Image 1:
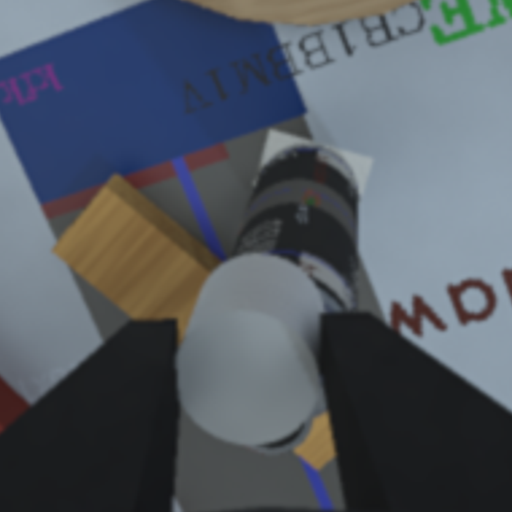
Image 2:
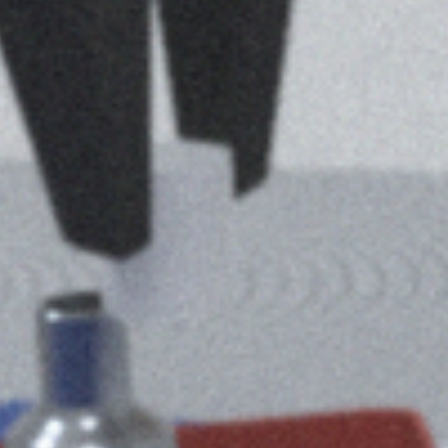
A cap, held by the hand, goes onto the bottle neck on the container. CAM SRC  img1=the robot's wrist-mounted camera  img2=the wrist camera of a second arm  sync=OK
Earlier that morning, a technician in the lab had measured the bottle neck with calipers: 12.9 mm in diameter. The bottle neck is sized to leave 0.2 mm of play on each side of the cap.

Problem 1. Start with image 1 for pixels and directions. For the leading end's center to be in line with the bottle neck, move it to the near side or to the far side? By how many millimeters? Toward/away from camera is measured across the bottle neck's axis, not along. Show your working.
Image 1: leading end at (260, 313), bottle neck at (268, 415)
Image 2: leading end at (170, 305), bottle neck at (80, 302)
Let g be the gap along the axis, d the offset away from image 1's camera, and s the offset to the right in image 1
s ≈ -3.9 mm
In image 1 it looks -13.3 mm out along the axis: 0.48 g + 0.88 d + 0.02 s = -13.3
In image 2 it looks -1.3 mm out along the axis: 0.96 g + 0.24 d - 0.15 s = -1.3
Solving: g = 2.1 mm, d = -16.2 mm
Answer: 16.2 mm to the far side
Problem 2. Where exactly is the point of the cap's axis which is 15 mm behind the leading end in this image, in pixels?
(249, 359)
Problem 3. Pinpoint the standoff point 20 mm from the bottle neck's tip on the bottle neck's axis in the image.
(255, 491)
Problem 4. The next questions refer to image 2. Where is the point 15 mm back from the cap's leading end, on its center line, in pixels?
(165, 196)
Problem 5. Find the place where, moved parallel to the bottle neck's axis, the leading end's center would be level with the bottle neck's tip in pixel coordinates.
(171, 320)
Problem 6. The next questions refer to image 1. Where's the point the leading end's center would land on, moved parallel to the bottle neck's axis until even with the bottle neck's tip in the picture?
(261, 307)
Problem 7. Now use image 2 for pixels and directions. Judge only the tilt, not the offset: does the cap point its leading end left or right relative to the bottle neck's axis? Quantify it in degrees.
0 degrees
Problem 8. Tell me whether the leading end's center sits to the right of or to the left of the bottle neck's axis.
Right
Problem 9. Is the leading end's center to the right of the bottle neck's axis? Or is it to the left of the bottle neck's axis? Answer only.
Right
